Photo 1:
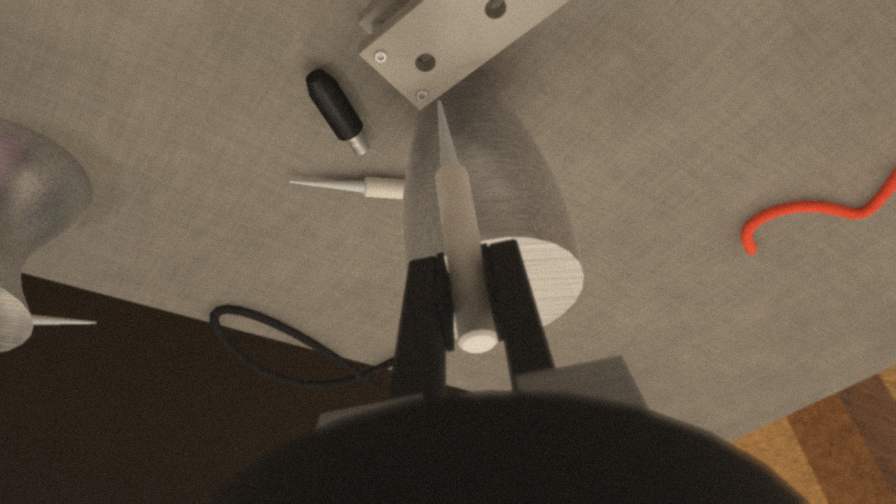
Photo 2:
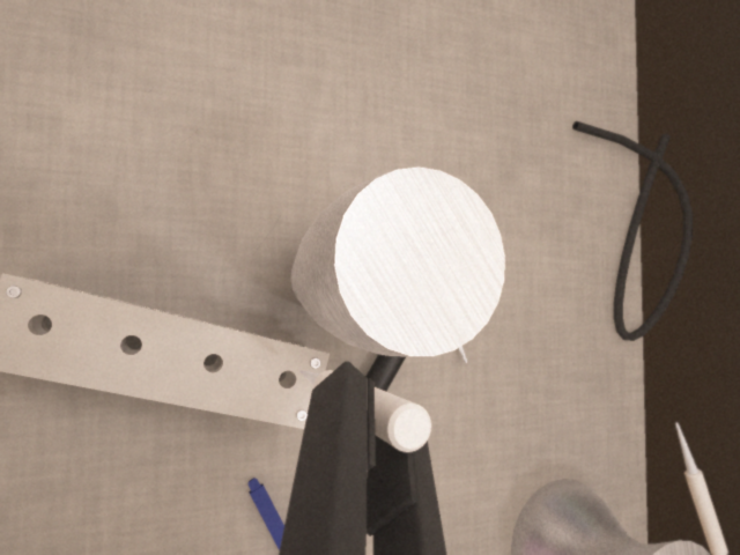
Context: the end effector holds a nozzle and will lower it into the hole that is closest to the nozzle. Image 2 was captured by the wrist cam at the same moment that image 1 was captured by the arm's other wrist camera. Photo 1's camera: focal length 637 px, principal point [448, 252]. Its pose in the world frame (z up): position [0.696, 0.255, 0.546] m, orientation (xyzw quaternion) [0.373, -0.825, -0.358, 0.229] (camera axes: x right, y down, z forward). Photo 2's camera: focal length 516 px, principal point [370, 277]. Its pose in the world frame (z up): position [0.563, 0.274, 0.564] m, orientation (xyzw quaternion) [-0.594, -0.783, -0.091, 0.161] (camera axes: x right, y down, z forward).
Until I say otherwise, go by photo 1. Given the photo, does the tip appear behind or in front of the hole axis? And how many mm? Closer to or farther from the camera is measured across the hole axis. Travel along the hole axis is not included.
behind, 4.9 mm
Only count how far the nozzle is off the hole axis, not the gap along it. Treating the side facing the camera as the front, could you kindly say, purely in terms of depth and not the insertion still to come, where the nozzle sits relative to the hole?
Behind it
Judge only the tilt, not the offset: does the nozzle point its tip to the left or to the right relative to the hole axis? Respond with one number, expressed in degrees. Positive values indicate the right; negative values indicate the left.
0
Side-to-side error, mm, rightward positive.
2.7 mm
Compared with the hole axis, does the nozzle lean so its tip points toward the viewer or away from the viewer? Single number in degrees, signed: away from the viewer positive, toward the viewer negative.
0
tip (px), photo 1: [439, 101]
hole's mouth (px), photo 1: [425, 62]
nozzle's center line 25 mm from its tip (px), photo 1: [446, 147]
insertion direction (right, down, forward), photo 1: [-0.11, -0.76, 0.64]
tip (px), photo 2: [301, 371]
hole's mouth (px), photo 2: [287, 379]
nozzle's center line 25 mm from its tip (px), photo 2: [318, 380]
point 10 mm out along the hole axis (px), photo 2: [292, 382]
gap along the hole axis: 17.6 mm
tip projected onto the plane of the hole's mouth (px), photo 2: [291, 367]
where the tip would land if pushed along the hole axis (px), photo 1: [434, 72]
